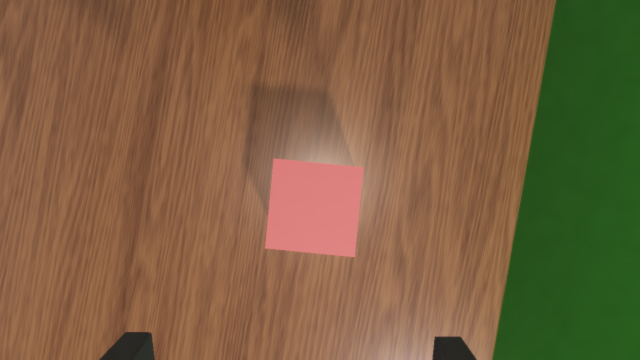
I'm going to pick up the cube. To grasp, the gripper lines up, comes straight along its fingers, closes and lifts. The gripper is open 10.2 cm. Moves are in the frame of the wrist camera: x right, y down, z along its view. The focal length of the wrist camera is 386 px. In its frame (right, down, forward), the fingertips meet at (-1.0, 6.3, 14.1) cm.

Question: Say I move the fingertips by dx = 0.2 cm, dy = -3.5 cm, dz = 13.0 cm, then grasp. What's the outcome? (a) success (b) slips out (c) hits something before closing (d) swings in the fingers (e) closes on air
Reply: a
